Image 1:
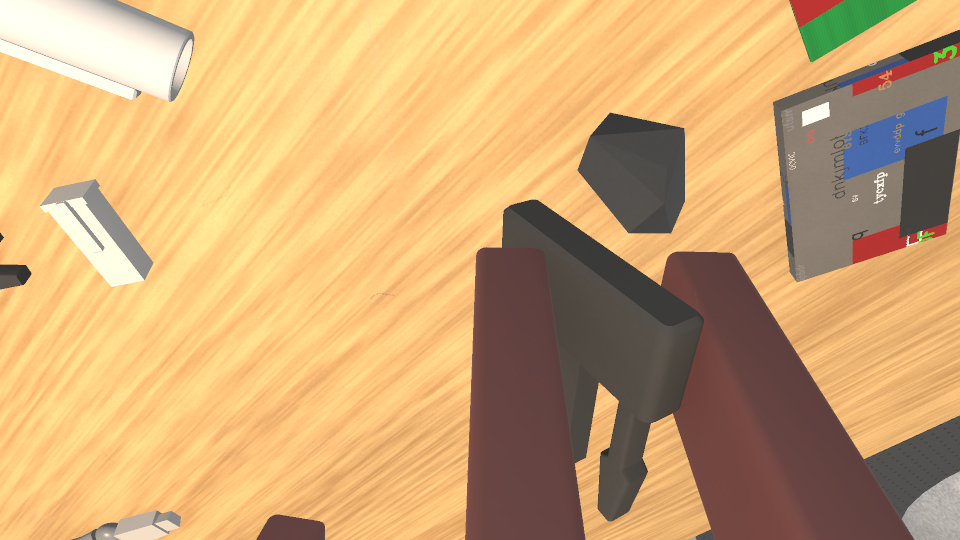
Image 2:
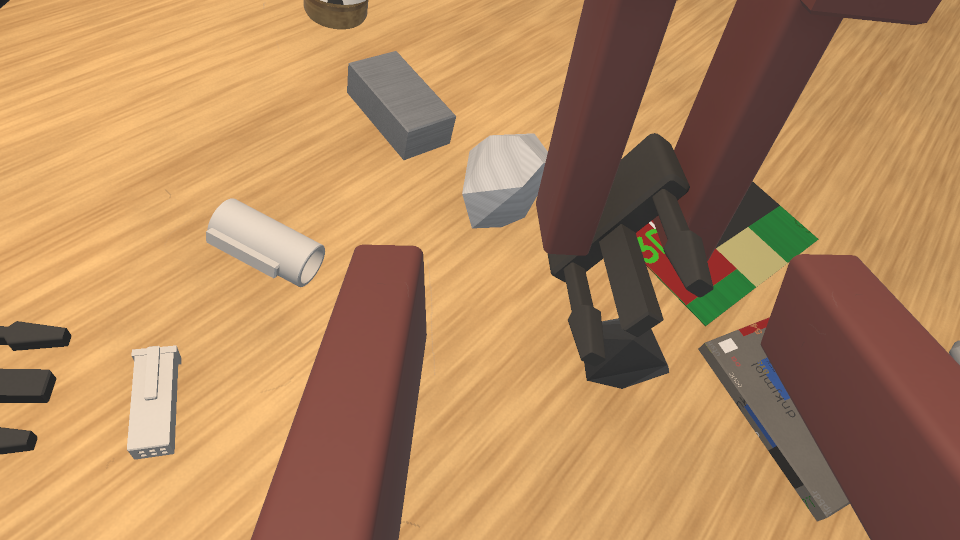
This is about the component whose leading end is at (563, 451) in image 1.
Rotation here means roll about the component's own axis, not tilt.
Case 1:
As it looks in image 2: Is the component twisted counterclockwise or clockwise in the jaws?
Clockwise
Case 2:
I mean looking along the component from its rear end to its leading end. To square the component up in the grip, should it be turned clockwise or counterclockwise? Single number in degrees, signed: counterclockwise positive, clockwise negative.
-31
